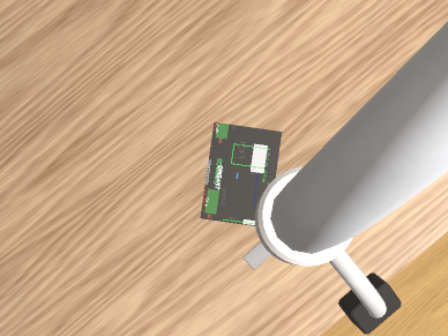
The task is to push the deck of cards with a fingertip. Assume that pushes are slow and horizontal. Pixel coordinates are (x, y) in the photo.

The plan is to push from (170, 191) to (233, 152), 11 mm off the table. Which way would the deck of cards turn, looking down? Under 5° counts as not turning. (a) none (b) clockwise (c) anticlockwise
b
